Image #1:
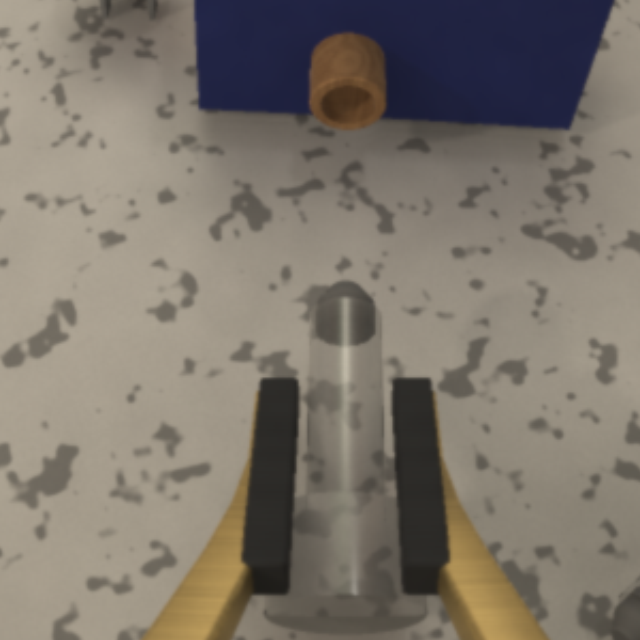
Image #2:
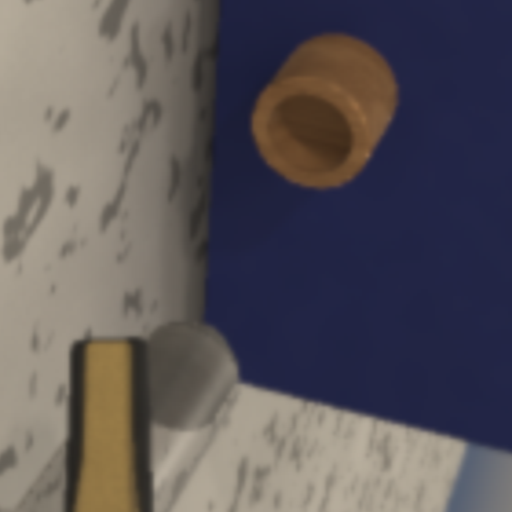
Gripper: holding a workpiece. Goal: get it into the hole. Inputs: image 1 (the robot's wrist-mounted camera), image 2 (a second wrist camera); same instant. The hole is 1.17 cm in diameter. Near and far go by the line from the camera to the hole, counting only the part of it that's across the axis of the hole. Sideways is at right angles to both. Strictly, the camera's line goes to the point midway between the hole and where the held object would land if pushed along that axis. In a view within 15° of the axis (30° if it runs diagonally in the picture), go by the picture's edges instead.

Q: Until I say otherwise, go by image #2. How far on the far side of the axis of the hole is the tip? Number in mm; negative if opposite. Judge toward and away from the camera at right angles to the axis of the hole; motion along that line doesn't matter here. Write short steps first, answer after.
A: Image #2: tip at (203, 343), hole at (309, 134)
Image #1: tip at (345, 288), hole at (348, 105)
Let g be the gap along the axis, d the offset away from image #2's camera, and s the offset to the right in image #2
s ≈ 3.0 mm
In image #2 it looks 24.7 mm out along the axis: 0.54 g + 0.84 d - 0.01 s = 24.7
In image #1 it looks -0.5 mm across the axis (right is positive): 0.88 d + 0.48 s = -0.5
Solving: g = 49.2 mm, d = -2.2 mm
Answer: -2.2
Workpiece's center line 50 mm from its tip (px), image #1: (345, 561)
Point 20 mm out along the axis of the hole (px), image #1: (348, 177)
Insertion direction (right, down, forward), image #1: [0.00, -0.79, 0.62]
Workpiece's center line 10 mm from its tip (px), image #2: (168, 397)
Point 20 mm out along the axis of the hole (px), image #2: (259, 209)
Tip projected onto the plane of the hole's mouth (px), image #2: (337, 134)
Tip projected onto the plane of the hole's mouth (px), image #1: (345, 92)
